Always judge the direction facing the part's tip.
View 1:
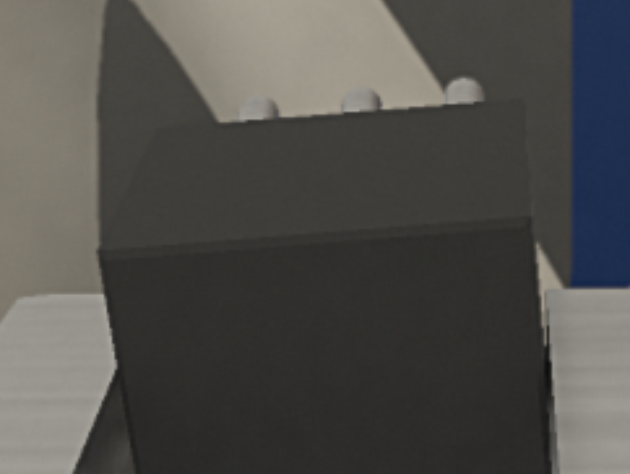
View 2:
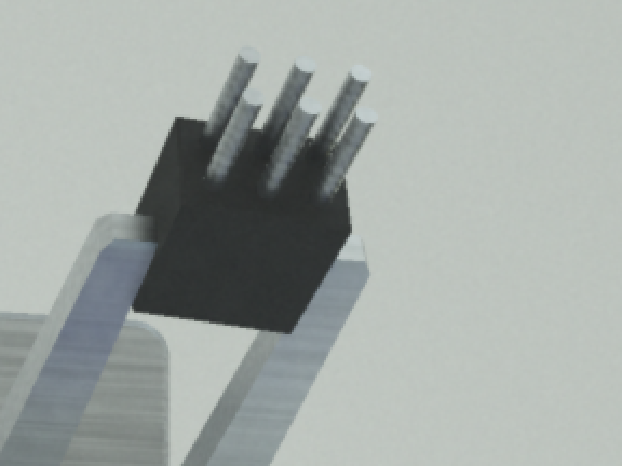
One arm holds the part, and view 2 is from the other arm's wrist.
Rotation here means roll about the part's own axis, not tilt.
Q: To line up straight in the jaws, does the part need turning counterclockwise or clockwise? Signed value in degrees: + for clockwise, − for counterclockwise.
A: -4

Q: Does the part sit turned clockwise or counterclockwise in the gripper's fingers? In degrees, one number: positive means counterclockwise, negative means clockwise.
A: -4

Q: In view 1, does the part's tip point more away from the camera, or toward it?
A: Away
